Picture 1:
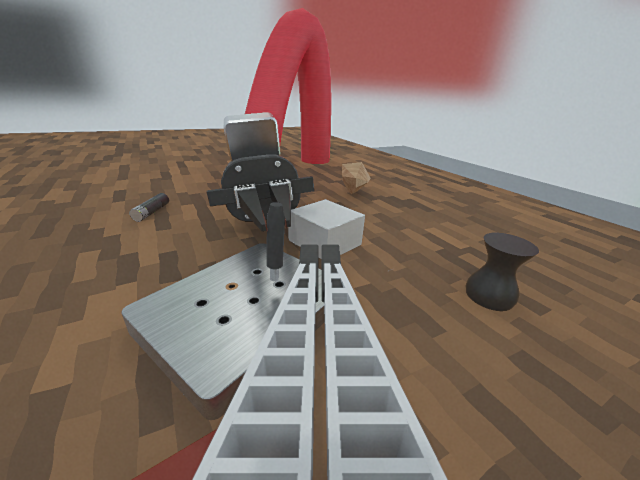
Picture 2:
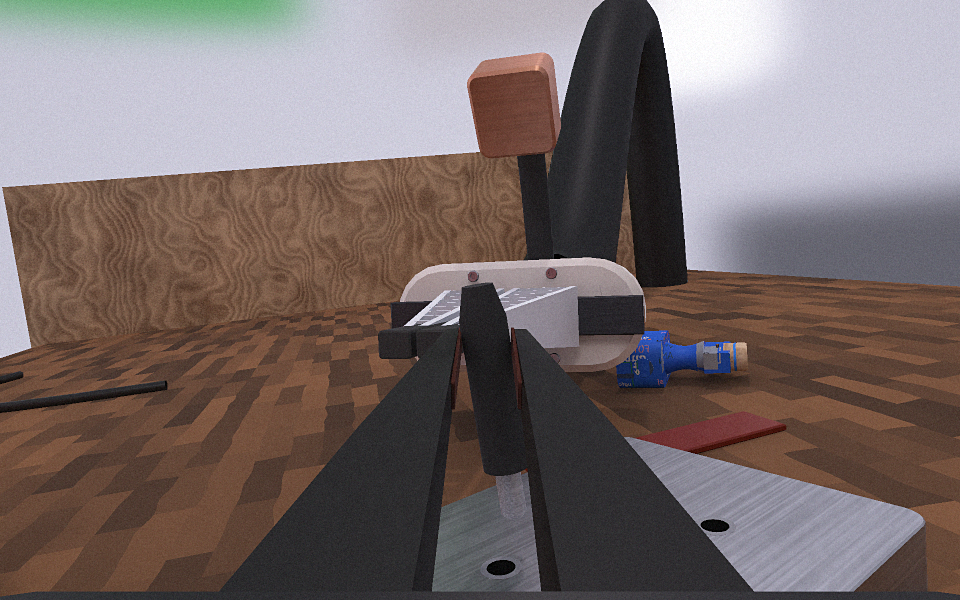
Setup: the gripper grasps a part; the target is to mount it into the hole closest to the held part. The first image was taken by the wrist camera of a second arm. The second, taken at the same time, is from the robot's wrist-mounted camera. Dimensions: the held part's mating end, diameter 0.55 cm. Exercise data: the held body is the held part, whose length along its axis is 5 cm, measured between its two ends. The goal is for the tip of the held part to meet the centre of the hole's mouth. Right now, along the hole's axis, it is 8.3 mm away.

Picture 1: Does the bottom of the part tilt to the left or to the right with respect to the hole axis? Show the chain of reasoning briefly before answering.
Bottom at (274, 279)
50 mm back along its center line: (276, 204)
If it were straight, that would be at (271, 204)
The difference has a component of 5.1 px to the right
At about 1.85 px/mm, that's 5.1 / 1.85 = 2.8 mm
Its top leans asin(2.8 / 50) = 3° that way, so its bottom points to the left
Final answer: left

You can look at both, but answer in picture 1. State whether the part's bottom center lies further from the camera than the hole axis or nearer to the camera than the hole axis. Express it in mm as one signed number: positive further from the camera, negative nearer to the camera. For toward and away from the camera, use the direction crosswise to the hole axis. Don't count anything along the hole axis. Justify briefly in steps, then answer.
Picture 1: bottom at (274, 279), hole at (279, 284)
Picture 2: bottom at (514, 515), hole at (501, 567)
Let g be the gap along the axis, d the offset away from picture 1's camera, and s the offset to the right in picture 1
s ≈ -3.2 mm
In picture 1 it looks 3.0 mm out along the axis: 0.8 g + 0.6 d + 0.01 s = 3.0
In picture 2 it looks 10.0 mm out along the axis: 0.87 g - 0.48 d + 0.07 s = 10.0
Solving: g = 8.4 mm, d = -6.1 mm
Final answer: -6.1
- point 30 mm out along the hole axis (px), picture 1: (278, 244)
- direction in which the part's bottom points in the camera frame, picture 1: [-0.09, 0.89, 0.45]
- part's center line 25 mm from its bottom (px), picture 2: (496, 402)
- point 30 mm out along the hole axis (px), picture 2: (486, 427)
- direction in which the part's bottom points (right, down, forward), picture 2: [0.16, 0.98, 0.11]
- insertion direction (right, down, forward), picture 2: [0.10, 0.99, 0.10]
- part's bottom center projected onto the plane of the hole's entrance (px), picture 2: (518, 551)
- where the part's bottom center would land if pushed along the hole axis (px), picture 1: (274, 290)
